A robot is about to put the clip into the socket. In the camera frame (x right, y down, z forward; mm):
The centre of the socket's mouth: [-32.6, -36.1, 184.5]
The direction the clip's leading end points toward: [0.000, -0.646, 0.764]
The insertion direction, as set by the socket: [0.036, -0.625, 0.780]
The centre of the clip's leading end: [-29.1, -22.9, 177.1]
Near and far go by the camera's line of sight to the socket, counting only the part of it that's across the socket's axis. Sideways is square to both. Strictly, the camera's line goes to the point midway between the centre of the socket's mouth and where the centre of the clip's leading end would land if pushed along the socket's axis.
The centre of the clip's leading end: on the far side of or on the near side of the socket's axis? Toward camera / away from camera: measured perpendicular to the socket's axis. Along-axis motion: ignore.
Far side

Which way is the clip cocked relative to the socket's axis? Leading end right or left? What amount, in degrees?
2.5° left

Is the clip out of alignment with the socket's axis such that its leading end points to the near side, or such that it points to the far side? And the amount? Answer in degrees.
0.6° to the near side

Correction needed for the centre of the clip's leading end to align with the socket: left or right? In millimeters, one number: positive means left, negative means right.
+5.9
